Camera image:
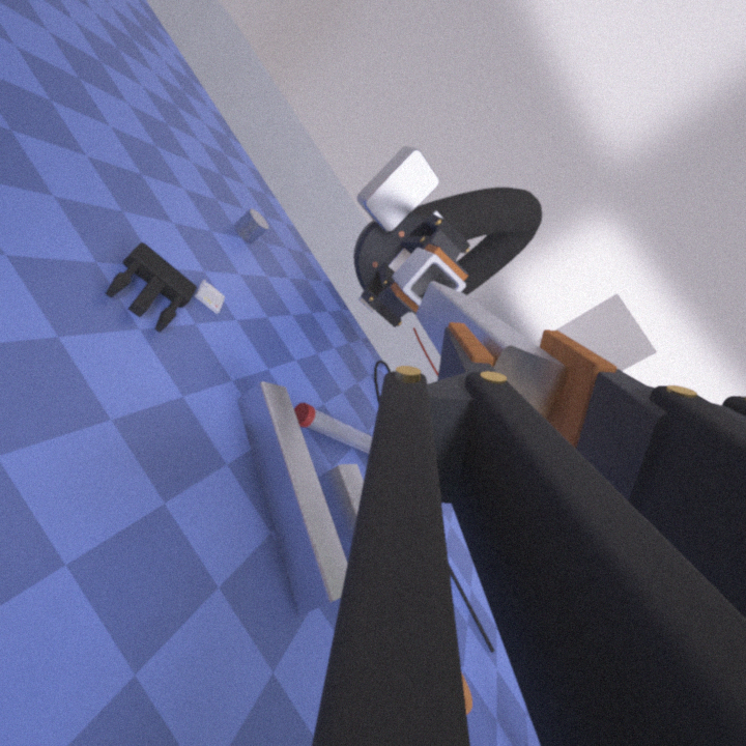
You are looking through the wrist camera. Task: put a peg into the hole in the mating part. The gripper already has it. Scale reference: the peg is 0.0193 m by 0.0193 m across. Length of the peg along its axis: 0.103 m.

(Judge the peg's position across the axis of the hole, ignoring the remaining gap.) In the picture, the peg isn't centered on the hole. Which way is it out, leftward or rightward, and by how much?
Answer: Leftward, 4 mm
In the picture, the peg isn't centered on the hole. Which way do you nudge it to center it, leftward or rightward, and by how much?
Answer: Rightward, 4 mm
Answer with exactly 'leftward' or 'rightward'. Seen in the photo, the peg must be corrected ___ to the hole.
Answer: rightward
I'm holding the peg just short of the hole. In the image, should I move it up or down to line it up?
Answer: up
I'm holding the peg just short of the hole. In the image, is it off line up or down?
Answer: down
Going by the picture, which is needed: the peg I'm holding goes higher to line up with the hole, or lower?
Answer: higher
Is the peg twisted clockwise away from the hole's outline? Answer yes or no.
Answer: No
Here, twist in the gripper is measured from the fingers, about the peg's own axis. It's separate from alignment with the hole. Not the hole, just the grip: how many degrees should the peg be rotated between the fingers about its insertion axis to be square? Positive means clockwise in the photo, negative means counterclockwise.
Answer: -17.5°
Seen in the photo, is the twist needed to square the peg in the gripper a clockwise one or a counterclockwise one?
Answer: It's a counterclockwise twist.
